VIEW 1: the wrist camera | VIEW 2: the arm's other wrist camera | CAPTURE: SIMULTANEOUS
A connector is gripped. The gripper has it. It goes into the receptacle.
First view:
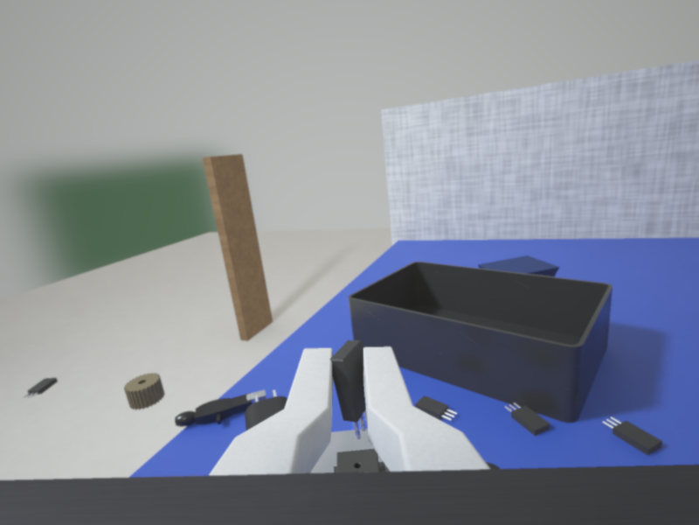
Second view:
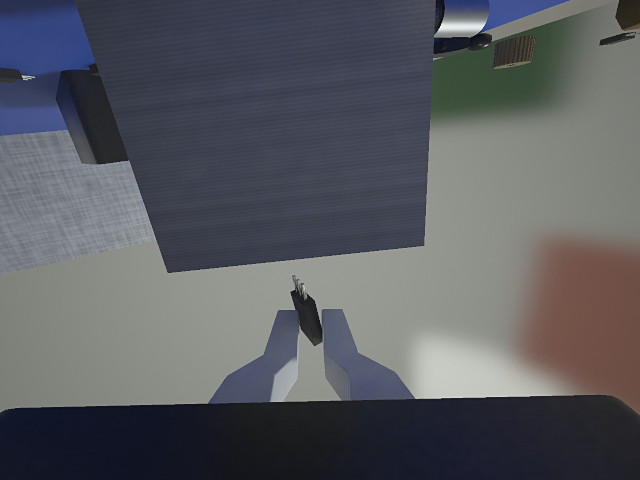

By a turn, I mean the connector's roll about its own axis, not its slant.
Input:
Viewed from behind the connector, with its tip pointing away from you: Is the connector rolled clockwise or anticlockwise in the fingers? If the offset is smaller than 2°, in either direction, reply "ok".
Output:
clockwise
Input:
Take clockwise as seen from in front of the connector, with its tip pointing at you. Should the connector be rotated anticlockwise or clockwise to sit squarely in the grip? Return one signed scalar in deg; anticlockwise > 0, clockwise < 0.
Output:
-27
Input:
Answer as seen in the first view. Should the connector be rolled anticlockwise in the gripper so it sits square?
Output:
yes
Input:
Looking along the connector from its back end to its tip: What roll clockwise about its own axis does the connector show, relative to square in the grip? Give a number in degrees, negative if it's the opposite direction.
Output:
27
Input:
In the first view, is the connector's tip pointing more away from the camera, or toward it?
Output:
away
